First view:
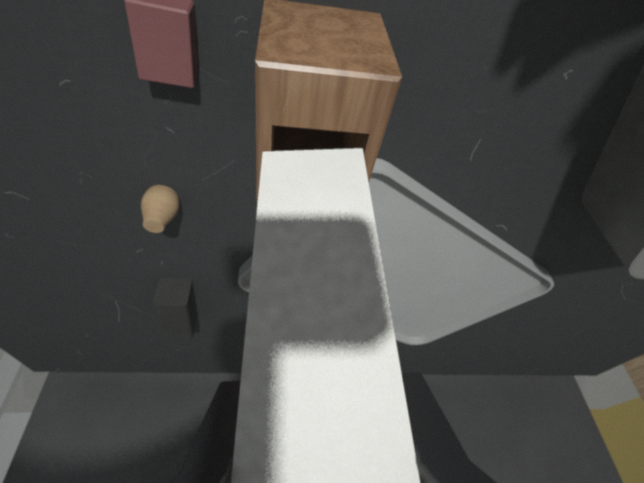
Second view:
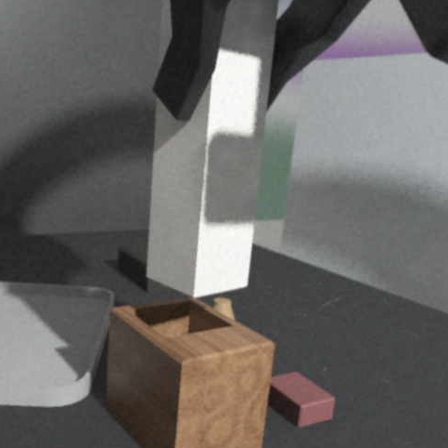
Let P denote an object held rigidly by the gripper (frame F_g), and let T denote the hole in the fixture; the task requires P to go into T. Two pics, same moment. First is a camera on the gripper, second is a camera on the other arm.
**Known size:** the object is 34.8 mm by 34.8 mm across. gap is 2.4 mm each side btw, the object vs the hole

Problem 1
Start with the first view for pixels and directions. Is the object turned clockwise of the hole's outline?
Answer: No.

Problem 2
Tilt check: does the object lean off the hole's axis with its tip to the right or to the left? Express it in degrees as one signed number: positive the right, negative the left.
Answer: 0

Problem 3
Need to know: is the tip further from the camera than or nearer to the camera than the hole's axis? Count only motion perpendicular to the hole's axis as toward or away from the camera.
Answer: nearer

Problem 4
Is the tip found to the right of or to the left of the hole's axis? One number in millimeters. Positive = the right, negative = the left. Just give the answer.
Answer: -1.0

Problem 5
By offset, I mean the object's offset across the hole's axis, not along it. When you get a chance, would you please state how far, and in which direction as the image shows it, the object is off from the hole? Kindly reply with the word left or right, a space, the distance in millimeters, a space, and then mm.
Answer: left 1.0 mm
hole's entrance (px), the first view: [315, 167]
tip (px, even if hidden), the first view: [314, 184]
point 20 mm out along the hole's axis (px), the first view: [317, 199]
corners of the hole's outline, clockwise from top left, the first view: [271, 124], [369, 133], [350, 201], [269, 196]
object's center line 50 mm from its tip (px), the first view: [318, 298]
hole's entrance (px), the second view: [179, 317]
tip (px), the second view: [196, 283]
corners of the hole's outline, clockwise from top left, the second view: [127, 309], [190, 300], [233, 325], [165, 338]
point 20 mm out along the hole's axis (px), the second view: [182, 280]
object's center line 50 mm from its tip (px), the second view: [205, 180]
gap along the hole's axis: 20.8 mm
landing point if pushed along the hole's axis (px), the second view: [193, 323]
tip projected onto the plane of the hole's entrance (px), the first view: [312, 150]

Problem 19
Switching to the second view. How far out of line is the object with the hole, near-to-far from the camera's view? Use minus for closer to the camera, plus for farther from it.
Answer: -6.1 mm
